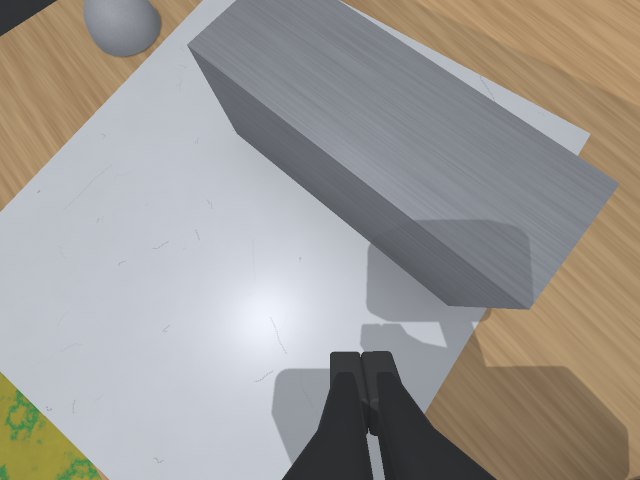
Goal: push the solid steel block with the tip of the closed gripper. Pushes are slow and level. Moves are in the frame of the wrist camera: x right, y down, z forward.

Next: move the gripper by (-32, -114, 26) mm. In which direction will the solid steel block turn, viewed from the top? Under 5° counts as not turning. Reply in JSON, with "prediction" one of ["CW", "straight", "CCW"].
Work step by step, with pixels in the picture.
The push goes from (360, 366) to (279, 82).
In the picture, it goes mostly up.
The center of mass is at (372, 151). Projected to the push's height, it's at (382, 114).
The push's line passes left of the center of mass.
Pushing up, left of the center of mass, turns it clockwise.
Answer: {"prediction": "CW"}

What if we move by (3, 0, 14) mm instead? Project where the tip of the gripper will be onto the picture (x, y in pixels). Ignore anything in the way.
(363, 350)

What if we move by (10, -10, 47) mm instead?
(366, 306)

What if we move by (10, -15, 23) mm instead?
(376, 308)
